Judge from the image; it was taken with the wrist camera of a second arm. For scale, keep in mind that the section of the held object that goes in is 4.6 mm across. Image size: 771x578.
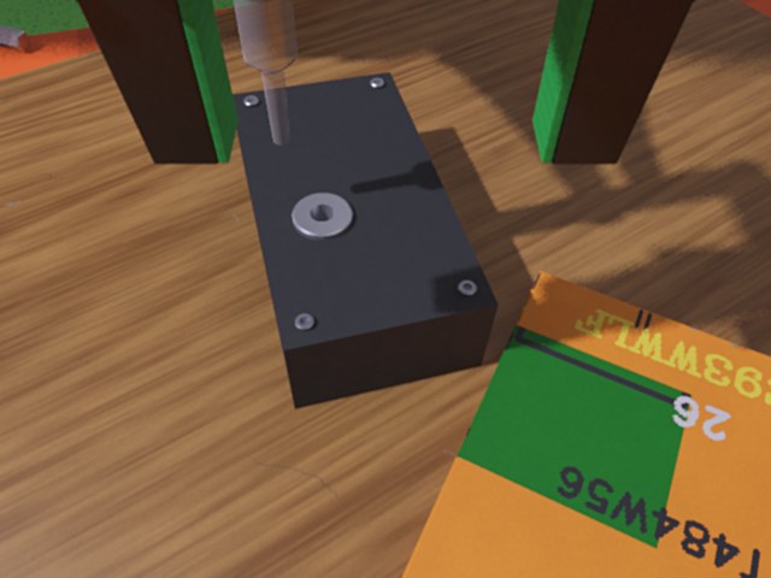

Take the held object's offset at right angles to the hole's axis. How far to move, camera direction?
6.3 mm toward the camera.
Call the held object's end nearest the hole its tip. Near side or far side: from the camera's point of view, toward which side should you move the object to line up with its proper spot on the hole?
Near side
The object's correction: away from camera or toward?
Toward the camera.
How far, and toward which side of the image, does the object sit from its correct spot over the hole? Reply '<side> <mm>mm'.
left 7.6mm
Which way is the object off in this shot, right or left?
It's off to the left.
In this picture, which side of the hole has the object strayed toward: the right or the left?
It has strayed toward the left.
